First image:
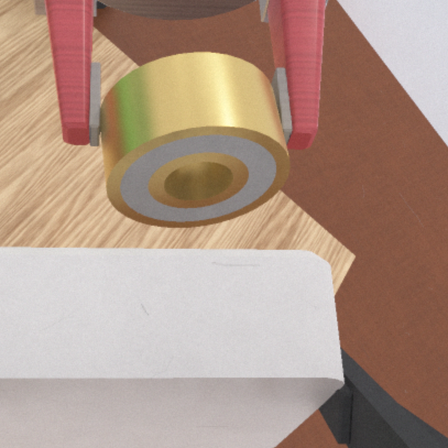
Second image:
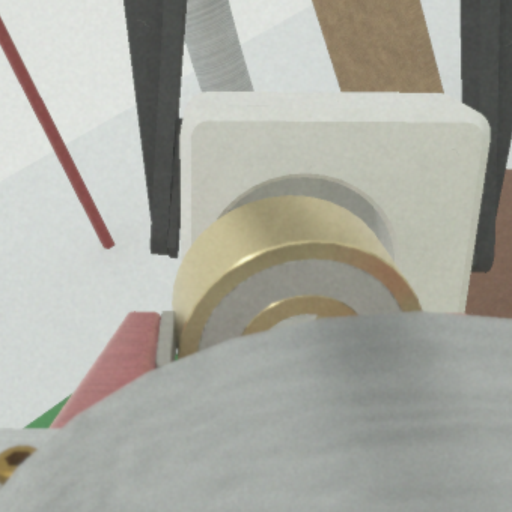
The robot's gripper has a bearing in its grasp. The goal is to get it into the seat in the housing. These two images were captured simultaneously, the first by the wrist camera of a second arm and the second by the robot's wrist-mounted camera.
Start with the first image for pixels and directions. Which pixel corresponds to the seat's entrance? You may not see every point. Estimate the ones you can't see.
[170, 311]

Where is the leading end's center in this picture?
[198, 181]

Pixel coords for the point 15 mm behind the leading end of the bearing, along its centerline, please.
[189, 129]

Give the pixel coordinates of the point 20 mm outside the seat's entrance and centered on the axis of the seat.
[168, 229]

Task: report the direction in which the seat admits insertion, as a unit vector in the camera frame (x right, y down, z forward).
[0.02, 0.90, -0.43]

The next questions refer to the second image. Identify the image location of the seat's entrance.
[300, 271]

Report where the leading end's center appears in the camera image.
[282, 299]

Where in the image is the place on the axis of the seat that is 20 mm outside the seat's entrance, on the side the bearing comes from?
[310, 306]

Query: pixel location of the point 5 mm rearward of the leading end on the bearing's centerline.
[287, 312]

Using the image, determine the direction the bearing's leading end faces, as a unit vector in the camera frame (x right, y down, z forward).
[-0.09, -0.47, 0.88]

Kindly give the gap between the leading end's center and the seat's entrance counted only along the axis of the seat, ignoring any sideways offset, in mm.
30

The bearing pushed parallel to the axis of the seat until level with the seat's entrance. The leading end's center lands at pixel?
[271, 248]

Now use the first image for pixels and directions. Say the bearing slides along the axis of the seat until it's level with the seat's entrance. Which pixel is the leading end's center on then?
[203, 302]

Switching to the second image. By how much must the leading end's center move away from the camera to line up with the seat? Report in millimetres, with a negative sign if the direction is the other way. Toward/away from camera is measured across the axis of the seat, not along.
+7

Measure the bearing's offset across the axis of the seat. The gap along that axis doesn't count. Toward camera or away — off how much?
7 mm toward the camera.

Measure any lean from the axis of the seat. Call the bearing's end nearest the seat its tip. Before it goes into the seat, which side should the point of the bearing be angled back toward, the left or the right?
It should be angled back toward the right.

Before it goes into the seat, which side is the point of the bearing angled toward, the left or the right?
It's angled toward the left.

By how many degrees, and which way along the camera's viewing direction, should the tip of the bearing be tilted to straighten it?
6° away from the camera

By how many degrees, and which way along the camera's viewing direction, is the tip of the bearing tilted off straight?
6° toward the camera

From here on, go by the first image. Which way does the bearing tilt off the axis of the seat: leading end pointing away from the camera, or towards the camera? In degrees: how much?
4° towards
